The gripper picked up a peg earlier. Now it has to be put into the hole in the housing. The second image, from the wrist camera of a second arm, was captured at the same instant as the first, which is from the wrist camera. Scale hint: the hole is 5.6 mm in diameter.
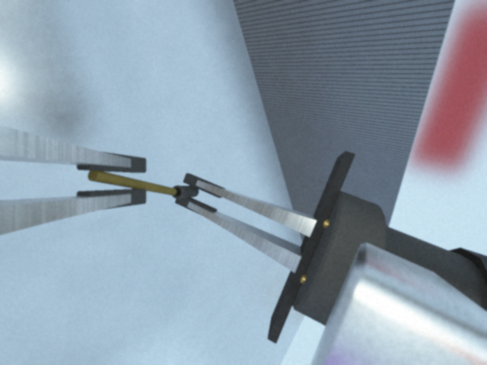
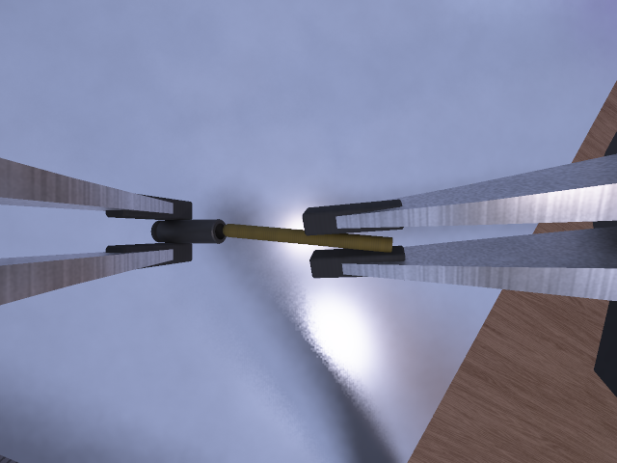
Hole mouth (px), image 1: (176, 192)
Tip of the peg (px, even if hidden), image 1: (174, 192)
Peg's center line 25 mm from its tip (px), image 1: (147, 186)
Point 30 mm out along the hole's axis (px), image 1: (148, 193)
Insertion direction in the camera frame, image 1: [0.16, 0.02, 0.99]
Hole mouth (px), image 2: (220, 231)
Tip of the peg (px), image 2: (223, 229)
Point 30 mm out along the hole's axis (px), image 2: (301, 231)
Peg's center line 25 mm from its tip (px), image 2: (292, 236)
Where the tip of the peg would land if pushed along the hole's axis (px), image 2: (222, 229)
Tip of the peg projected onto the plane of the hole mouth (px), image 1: (174, 192)
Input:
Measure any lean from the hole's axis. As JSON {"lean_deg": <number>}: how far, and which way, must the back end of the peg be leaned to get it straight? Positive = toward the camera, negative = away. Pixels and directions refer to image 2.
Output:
{"lean_deg": 8}
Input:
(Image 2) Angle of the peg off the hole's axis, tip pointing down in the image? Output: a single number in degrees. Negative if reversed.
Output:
-5
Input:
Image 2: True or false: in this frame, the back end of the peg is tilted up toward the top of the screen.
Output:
False
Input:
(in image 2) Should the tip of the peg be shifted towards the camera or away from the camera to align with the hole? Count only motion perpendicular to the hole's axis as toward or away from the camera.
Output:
Towards
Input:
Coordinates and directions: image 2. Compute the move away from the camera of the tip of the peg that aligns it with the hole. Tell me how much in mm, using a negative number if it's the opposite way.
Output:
-1.4
